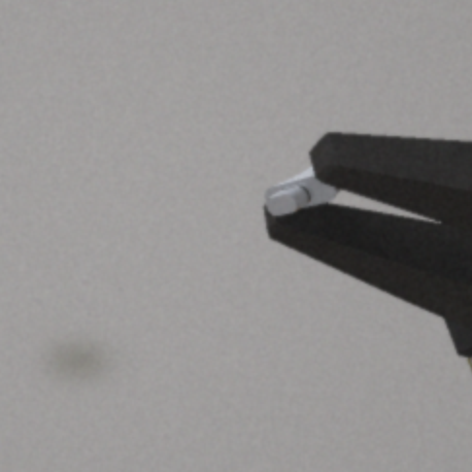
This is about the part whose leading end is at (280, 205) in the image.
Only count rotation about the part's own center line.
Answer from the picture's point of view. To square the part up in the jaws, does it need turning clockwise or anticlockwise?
anticlockwise

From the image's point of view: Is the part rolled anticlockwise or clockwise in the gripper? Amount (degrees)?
clockwise, 28°

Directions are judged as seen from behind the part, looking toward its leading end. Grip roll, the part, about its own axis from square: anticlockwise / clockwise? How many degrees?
anticlockwise, 28°
